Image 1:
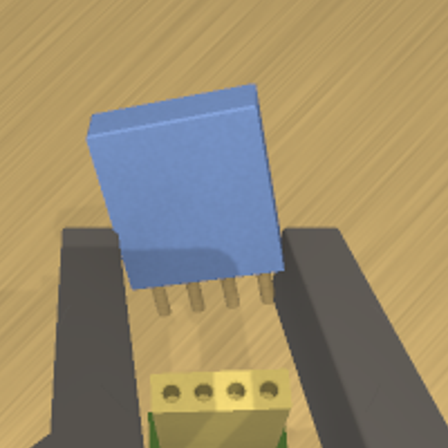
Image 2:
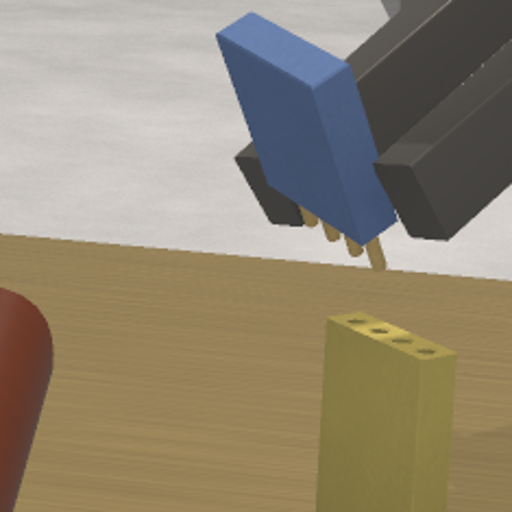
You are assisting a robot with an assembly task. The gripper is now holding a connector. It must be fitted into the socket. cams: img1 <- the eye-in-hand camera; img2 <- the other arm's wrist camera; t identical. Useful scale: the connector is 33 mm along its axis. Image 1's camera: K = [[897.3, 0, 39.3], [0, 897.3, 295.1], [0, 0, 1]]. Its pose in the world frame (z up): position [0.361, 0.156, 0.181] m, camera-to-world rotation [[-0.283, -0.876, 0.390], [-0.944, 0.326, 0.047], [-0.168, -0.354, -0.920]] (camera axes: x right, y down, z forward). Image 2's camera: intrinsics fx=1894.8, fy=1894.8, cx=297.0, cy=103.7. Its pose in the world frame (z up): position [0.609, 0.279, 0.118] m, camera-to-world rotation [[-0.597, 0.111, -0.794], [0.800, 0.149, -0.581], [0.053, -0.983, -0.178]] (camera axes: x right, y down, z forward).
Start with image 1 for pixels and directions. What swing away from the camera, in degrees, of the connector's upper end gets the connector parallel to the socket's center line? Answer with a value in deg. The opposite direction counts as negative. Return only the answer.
-28.8
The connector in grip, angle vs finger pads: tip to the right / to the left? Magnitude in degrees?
16.9° right
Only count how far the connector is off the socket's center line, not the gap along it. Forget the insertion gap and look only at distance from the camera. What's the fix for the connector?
Move it toward the camera.
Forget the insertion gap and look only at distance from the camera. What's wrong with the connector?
Too far from the camera.
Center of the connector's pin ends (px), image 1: (215, 306)
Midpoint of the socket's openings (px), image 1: (219, 390)
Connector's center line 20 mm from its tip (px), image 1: (189, 195)
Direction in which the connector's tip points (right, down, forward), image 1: [0.29, 0.75, 0.59]
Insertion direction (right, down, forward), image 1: [0.17, 0.35, 0.92]
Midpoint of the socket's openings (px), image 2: (390, 334)
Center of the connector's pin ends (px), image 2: (345, 244)
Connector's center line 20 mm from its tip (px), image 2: (307, 129)
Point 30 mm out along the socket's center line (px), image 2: (404, 123)
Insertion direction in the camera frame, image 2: [-0.05, 0.98, 0.18]
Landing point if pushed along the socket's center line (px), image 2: (339, 344)
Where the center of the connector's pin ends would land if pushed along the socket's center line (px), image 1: (214, 336)
